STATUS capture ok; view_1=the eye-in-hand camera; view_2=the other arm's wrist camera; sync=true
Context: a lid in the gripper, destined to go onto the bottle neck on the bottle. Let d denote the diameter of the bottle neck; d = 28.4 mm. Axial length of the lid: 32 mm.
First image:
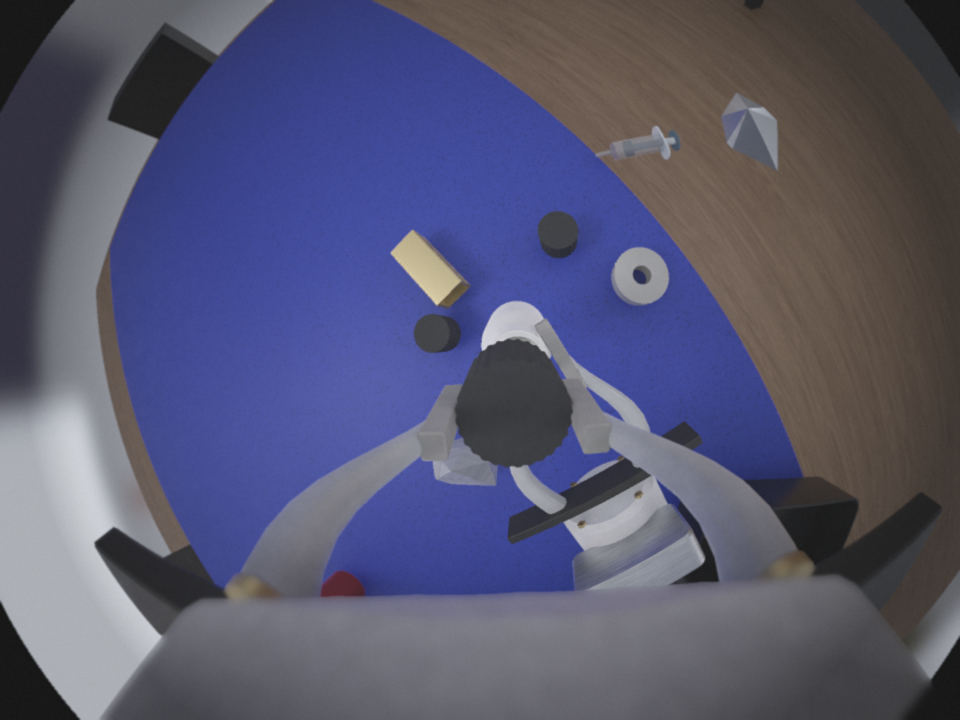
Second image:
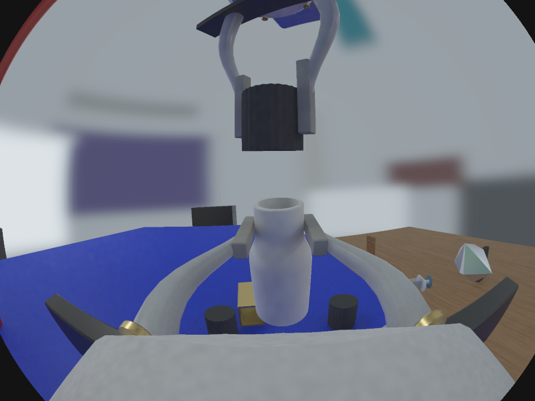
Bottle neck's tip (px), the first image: (517, 361)
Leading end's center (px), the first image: (512, 383)
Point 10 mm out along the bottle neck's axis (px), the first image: (517, 368)
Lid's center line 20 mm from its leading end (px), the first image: (513, 402)
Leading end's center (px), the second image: (272, 150)
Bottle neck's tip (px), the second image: (278, 202)
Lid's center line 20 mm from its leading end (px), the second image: (272, 114)
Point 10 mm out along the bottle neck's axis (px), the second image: (277, 185)
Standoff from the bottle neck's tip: 0.029 m
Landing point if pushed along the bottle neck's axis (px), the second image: (275, 202)
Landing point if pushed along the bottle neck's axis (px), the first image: (512, 361)
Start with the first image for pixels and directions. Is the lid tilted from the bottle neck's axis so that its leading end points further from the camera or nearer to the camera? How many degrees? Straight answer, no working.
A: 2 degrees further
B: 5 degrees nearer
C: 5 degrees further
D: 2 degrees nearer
A
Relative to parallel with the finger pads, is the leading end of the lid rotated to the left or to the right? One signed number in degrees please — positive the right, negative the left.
0
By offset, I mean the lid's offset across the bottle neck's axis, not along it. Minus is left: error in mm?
-2 mm
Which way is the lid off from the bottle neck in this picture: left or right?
left
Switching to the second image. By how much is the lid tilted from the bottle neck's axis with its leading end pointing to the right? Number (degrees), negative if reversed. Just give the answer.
-2
